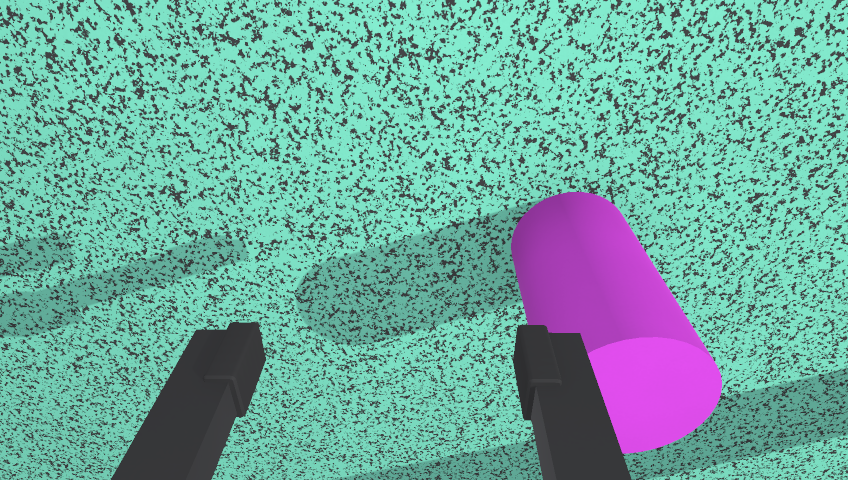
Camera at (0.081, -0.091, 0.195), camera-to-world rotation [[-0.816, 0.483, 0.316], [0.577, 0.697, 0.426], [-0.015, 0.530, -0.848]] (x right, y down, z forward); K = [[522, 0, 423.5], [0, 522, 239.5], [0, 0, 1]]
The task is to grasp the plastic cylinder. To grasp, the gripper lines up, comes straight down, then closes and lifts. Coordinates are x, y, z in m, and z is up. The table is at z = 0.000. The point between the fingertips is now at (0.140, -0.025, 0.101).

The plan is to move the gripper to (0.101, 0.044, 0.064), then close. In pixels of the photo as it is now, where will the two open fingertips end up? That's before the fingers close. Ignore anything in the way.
(522, 341) and (705, 343)

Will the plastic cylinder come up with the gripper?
Yes
